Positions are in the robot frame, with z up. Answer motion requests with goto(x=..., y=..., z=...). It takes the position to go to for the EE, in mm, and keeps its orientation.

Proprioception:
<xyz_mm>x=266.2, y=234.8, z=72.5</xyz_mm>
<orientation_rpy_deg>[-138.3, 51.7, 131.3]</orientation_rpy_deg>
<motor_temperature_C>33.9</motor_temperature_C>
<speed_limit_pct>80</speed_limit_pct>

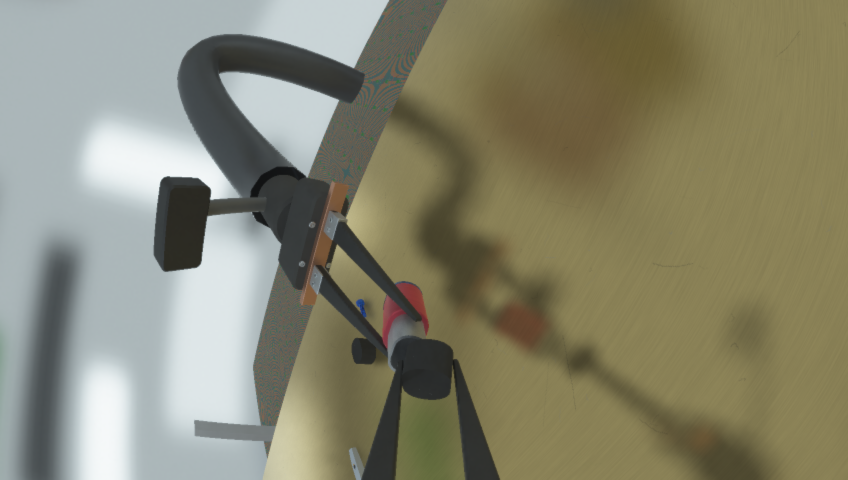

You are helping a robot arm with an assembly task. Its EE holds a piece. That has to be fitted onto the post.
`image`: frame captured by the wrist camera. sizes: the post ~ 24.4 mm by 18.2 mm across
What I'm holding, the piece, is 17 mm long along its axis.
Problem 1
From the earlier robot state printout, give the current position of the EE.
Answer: x=266.2, y=234.8, z=72.5
